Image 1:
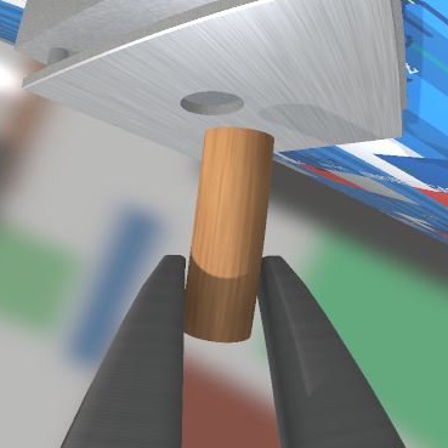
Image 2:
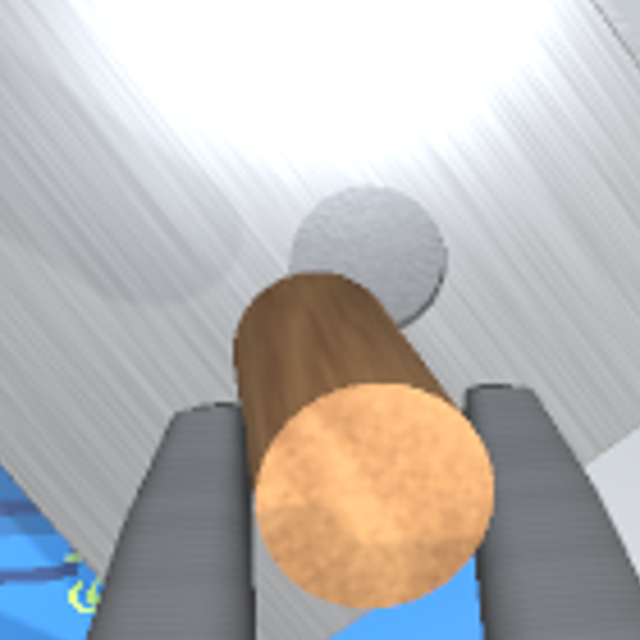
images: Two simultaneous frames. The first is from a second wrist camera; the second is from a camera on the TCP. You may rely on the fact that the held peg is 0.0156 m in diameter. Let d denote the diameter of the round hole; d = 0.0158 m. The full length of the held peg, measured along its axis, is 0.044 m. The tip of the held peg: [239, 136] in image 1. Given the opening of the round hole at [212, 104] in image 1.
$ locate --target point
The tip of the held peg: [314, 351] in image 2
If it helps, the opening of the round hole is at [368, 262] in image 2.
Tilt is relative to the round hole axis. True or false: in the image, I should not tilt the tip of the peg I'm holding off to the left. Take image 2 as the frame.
True
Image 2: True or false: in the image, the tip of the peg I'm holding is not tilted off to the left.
False
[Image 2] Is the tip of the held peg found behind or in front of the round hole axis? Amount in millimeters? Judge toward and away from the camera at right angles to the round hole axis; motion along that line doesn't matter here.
6.0 mm behind
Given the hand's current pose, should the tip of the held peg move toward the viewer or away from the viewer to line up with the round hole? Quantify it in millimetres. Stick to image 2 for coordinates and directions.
6.0 mm toward
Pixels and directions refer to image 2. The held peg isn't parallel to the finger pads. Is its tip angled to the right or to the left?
Left
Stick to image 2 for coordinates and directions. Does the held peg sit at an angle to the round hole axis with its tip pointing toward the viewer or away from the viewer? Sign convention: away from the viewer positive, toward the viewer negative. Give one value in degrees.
4
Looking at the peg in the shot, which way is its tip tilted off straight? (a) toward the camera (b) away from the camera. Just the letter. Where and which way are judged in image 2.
b
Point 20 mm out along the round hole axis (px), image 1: [211, 185]
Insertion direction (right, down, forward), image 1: [0.03, -0.97, 0.24]
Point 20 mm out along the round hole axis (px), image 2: [376, 317]
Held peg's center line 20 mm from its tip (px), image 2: [337, 405]
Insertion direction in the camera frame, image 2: [0.00, -0.18, 0.98]
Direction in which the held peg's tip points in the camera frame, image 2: [-0.09, -0.10, 0.99]
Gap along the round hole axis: 9.9 mm
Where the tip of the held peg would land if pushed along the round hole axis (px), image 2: [315, 322]
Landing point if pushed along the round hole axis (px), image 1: [238, 95]
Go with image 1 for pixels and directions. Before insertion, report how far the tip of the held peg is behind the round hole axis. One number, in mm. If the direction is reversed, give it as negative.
-5.3
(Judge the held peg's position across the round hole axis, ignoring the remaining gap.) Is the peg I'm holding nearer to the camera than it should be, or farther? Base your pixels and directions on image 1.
It's nearer than it should be.
